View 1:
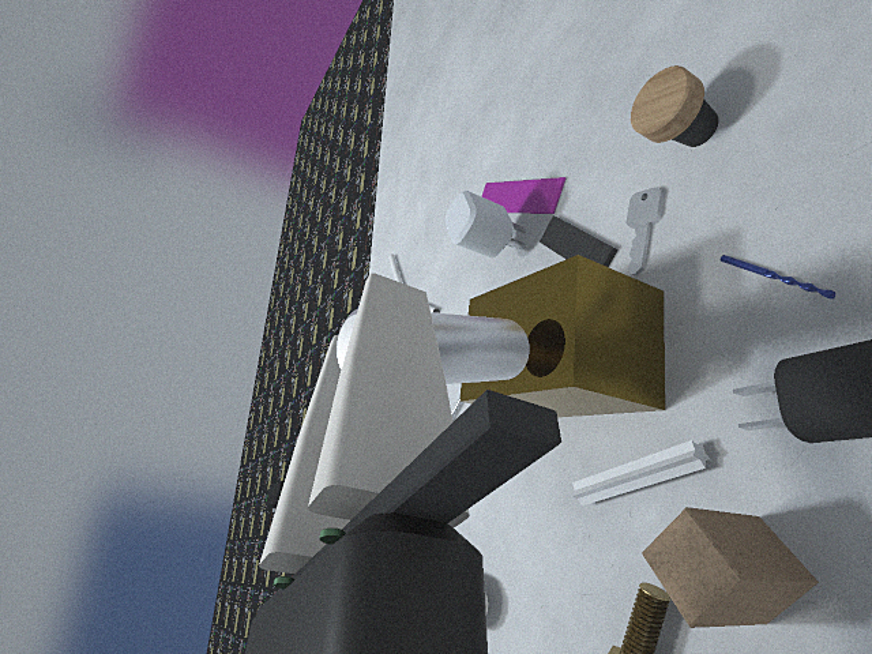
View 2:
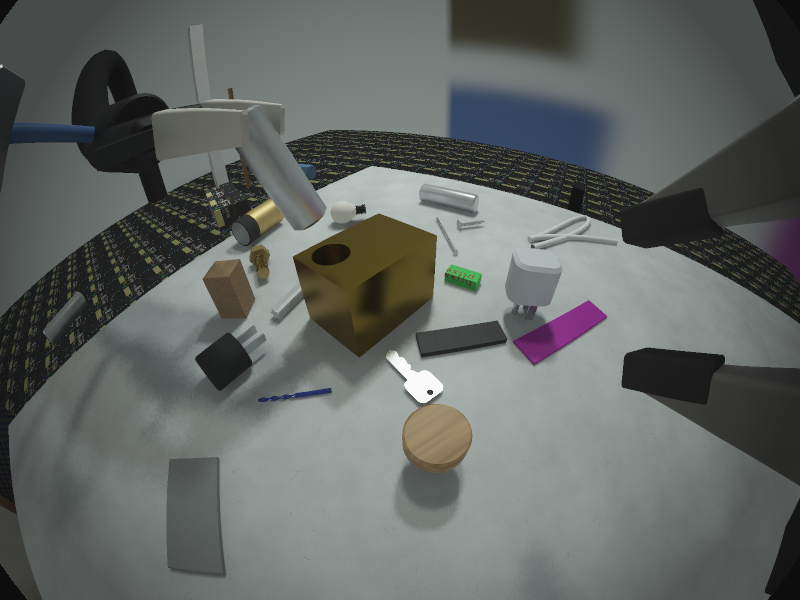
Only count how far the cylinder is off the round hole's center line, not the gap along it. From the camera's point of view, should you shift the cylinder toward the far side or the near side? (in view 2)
The near side
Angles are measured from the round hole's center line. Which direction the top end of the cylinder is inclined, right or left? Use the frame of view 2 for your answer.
It is inclined to the left.
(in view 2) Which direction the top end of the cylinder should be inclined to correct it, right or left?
It should be inclined to the right.
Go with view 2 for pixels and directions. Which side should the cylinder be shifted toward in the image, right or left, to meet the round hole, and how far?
Right, 8.2 mm
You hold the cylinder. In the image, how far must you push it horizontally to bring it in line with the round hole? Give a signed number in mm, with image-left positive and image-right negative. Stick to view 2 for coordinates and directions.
-8.2 mm
